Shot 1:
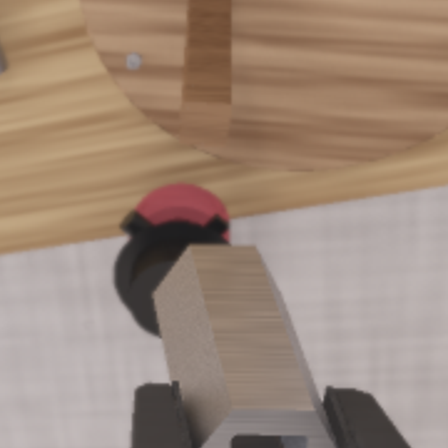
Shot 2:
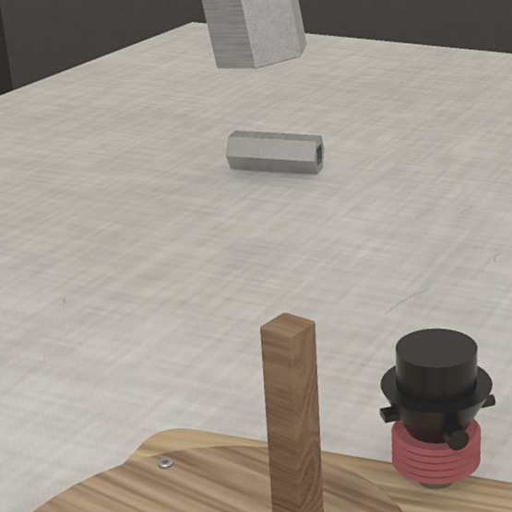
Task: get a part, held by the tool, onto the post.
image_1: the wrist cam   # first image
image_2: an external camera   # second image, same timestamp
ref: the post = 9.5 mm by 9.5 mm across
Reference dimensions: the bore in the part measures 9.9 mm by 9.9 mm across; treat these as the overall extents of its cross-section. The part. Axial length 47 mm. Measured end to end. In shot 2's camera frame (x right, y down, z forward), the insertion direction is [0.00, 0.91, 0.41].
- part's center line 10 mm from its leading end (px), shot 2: [253, 10]
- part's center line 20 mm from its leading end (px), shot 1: [235, 357]
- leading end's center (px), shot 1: [216, 293]
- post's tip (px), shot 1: [205, 124]
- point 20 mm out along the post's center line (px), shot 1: [203, 170]
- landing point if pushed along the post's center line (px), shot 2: [278, 321]
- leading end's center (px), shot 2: [262, 57]
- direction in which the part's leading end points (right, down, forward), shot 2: [0.14, 0.91, 0.40]
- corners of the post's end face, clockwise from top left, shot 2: [258, 327], [284, 311], [316, 321], [291, 337]
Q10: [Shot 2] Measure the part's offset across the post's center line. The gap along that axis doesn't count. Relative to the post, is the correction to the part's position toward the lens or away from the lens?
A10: Toward the lens
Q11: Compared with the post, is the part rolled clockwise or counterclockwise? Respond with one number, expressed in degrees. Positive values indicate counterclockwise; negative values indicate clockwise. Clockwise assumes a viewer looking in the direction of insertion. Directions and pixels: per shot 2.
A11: 2
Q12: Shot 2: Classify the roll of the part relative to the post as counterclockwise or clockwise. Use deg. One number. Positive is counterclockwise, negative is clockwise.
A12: 2
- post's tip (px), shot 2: [287, 324]
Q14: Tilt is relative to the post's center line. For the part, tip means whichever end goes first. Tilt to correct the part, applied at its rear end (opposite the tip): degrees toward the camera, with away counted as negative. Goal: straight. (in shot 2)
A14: 2°
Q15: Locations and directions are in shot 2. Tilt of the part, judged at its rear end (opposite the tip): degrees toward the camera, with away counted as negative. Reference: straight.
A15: -2°
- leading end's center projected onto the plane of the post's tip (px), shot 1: [218, 125]
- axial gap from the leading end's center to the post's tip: 63.0 mm
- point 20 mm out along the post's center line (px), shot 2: [283, 245]
